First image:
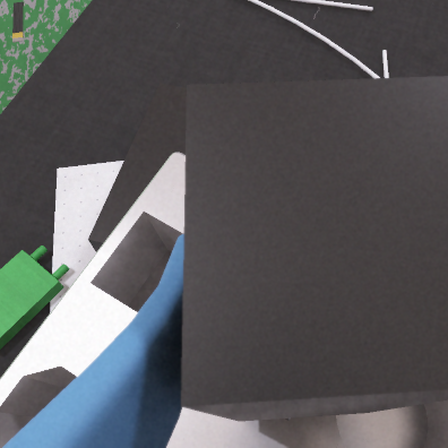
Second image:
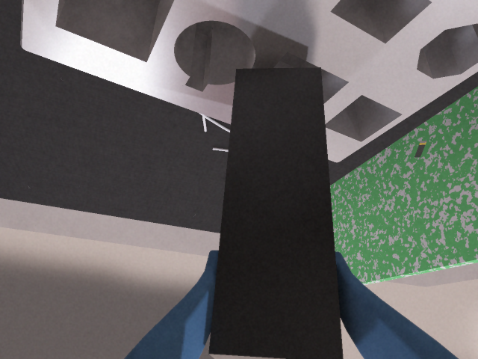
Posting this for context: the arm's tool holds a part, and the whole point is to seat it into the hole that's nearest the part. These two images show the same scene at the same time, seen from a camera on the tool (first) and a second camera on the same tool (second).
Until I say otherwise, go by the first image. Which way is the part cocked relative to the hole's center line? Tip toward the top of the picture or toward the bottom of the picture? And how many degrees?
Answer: Up, 2°
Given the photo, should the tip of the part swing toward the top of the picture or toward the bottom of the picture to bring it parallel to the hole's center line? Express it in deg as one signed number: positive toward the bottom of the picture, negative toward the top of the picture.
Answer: 2
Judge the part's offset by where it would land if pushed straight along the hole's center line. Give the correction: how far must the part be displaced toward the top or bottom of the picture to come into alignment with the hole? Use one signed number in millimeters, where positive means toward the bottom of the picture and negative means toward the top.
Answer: -7.1 mm
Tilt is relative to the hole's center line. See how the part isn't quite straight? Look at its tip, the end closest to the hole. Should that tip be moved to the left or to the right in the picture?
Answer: Right
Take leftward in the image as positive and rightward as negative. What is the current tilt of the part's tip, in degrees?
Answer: 2°
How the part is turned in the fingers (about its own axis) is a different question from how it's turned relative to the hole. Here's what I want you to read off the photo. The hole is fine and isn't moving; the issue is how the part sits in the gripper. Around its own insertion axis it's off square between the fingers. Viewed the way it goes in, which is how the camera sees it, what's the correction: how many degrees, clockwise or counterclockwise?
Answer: 3 degrees clockwise
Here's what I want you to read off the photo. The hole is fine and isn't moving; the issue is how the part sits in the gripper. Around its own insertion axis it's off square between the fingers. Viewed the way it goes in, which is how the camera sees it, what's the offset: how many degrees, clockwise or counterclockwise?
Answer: 3 degrees counterclockwise
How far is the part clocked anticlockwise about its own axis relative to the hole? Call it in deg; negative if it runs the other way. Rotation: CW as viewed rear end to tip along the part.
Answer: 34
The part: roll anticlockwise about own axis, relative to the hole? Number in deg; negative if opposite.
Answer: 34
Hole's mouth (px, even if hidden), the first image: [267, 335]
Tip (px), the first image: [299, 350]
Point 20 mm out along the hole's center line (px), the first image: [265, 323]
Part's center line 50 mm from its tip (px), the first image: [308, 324]
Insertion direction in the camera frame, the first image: [0.01, 0.45, 0.89]
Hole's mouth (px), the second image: [295, 91]
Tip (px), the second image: [277, 98]
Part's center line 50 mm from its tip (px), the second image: [276, 176]
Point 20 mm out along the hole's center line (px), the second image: [297, 119]
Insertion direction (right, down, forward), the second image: [0.02, -0.87, 0.49]
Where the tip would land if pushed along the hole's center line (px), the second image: [276, 82]
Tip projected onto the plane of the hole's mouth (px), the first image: [298, 355]
